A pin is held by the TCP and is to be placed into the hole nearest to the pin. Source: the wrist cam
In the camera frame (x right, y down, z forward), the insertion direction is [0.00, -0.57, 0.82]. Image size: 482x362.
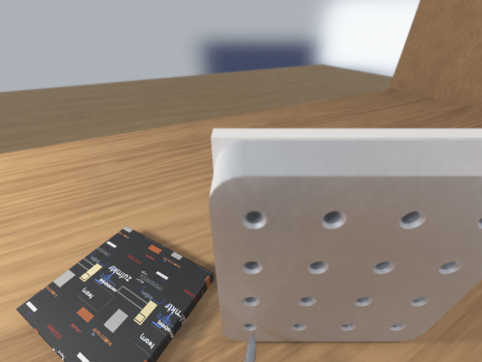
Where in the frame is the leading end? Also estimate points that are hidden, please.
(254, 333)

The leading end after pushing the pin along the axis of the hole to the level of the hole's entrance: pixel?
(253, 325)

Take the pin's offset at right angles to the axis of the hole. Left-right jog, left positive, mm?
2 mm

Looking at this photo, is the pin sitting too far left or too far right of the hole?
It's sitting too far right.

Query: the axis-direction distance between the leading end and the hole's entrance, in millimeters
3 mm

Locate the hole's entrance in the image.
(249, 327)

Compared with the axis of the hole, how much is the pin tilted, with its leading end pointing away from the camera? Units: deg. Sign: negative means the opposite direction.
9

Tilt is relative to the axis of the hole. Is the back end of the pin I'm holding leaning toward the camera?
Yes.

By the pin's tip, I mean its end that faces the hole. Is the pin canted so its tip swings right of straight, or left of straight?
Right

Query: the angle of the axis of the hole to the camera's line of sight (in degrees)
68°

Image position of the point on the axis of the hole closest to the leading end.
(249, 334)

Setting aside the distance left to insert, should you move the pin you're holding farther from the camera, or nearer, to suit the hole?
Farther

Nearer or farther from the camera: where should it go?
farther

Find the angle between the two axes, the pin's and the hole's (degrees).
15°
